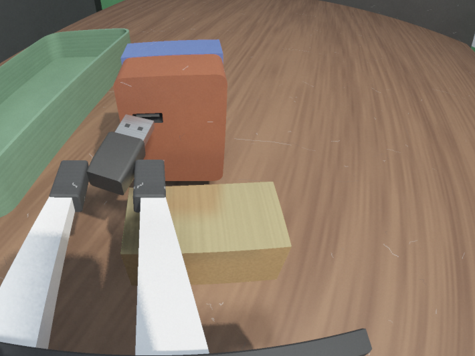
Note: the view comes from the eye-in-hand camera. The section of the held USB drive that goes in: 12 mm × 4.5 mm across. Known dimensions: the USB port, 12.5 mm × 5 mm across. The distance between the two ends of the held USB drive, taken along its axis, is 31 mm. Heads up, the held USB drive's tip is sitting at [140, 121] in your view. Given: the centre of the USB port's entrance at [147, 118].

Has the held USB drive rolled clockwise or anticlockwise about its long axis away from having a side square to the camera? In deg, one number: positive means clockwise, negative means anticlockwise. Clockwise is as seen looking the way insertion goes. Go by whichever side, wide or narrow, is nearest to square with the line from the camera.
-25
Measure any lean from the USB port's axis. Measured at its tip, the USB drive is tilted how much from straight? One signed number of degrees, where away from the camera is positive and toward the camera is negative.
-14°
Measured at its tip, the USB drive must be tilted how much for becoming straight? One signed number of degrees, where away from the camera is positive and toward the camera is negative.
+14°
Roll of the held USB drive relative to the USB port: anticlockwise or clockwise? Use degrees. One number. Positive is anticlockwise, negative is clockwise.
-5
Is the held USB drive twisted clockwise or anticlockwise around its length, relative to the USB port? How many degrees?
Clockwise, 5°
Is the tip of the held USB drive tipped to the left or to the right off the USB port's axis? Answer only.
Right
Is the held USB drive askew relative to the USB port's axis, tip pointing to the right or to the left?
Right
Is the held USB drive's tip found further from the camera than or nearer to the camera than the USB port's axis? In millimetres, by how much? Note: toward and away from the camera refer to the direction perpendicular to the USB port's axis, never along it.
Nearer, 2.5 mm
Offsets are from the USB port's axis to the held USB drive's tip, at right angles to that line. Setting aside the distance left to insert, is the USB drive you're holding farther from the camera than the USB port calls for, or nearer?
Nearer
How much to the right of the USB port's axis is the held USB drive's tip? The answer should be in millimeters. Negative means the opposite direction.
-2.8
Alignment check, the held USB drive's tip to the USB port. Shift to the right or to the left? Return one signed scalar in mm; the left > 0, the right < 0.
-2.8
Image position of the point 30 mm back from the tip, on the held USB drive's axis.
[106, 181]
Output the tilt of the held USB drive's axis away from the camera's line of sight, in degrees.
51°
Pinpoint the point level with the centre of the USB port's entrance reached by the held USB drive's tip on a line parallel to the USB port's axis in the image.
[142, 112]
